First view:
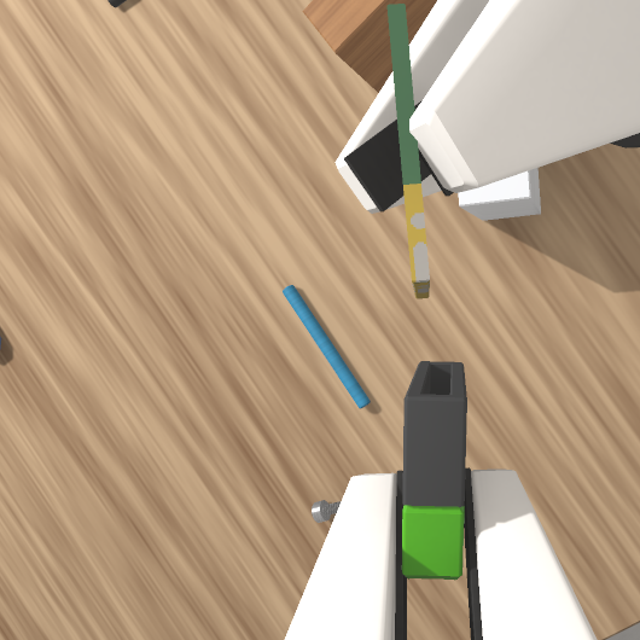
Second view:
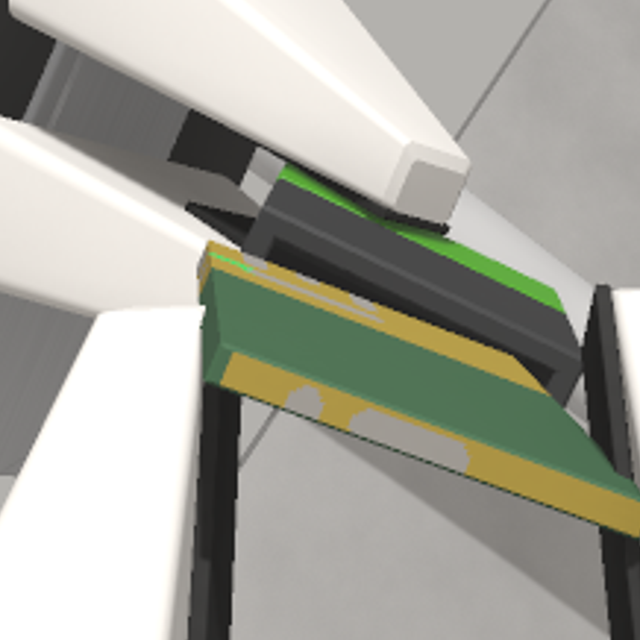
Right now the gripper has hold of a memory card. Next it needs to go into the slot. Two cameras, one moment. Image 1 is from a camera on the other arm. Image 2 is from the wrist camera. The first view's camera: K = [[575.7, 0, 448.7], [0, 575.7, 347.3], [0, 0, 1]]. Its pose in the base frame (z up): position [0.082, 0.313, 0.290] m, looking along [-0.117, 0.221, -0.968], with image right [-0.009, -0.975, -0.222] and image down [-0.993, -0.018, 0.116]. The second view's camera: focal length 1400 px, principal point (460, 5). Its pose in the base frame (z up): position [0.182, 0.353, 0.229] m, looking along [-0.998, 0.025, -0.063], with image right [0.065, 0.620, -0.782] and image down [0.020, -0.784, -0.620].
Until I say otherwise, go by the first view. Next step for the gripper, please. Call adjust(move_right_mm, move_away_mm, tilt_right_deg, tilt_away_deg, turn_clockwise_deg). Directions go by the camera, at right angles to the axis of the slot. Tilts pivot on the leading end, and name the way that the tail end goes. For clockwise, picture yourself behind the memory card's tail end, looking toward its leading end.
adjust(2.6, 5.1, 6, -7, 3)
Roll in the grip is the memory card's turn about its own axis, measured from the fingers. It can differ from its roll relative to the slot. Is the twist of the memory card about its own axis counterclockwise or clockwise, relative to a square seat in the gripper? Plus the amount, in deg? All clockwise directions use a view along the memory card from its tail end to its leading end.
Clockwise, 24.5°
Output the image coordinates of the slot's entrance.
(438, 376)
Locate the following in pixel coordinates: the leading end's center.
(421, 291)
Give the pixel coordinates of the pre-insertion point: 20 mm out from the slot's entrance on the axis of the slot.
(441, 238)
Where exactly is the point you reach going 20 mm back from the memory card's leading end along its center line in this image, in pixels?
(408, 144)
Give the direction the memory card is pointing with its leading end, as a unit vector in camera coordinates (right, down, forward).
[0.09, 1.00, 0.01]
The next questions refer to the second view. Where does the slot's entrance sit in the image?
(406, 325)
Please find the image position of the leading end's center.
(357, 312)
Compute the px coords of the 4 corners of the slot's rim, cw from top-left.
(275, 239), (555, 372), (536, 410), (256, 277)
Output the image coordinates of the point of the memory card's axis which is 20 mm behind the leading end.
(400, 383)
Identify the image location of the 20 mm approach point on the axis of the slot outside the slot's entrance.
(407, 406)
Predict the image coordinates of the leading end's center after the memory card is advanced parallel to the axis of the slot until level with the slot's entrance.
(362, 271)
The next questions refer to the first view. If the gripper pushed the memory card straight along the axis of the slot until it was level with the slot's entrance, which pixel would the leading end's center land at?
(420, 382)
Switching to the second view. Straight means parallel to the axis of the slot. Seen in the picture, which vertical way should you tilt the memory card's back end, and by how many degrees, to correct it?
Down, 2.9°
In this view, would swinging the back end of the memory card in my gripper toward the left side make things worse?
No
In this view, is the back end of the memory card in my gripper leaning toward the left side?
No
